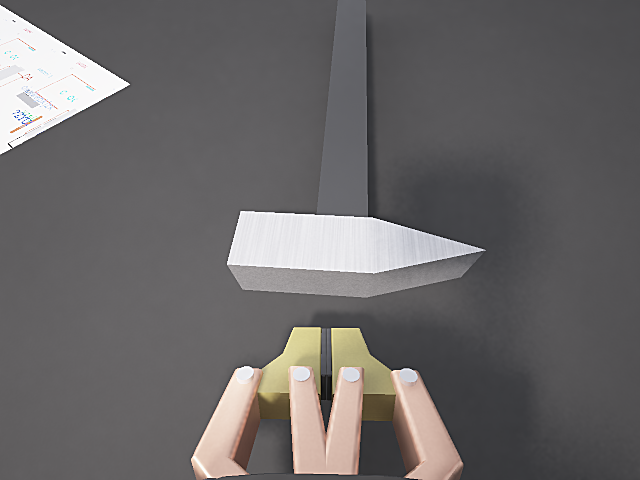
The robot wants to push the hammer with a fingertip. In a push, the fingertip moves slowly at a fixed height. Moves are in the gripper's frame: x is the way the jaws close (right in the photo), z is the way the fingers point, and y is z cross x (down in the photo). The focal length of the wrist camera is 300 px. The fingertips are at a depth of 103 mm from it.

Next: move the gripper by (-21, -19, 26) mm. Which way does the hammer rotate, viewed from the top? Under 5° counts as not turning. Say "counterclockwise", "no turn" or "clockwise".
clockwise

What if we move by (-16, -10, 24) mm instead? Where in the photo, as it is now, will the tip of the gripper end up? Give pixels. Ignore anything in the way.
(285, 278)

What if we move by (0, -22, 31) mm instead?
(326, 243)

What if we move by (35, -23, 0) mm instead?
(438, 282)

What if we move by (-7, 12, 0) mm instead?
(305, 365)
